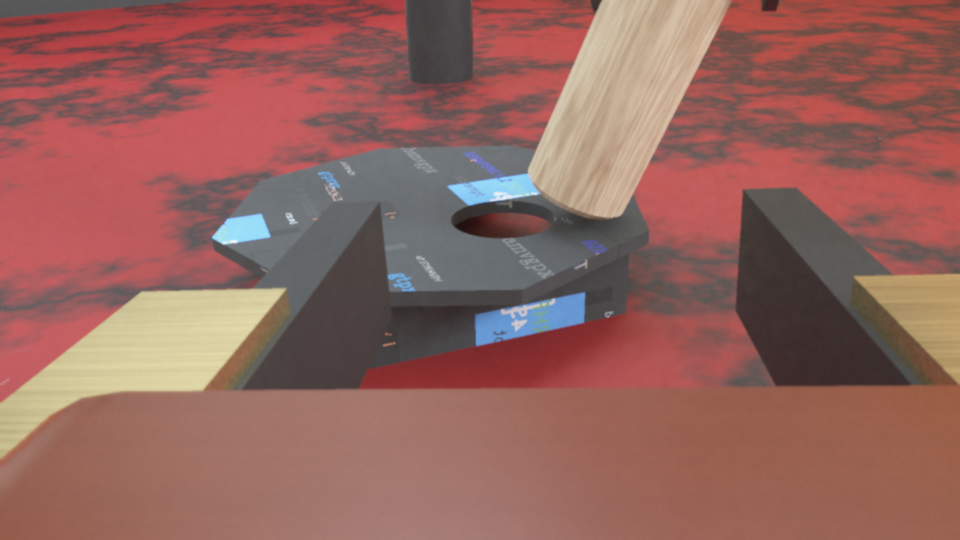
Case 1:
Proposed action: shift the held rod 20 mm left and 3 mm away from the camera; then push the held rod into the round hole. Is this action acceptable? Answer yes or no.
No. Swing the held rod's upper end 22° left and 3° away from the camera, pivoting on its tip. Then make that move, and slide it straight in.
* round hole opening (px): (503, 218)
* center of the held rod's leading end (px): (573, 195)
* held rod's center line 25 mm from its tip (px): (611, 115)
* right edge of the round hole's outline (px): (555, 218)
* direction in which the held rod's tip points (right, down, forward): [-0.35, 0.81, 0.47]
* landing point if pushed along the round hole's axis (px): (572, 221)
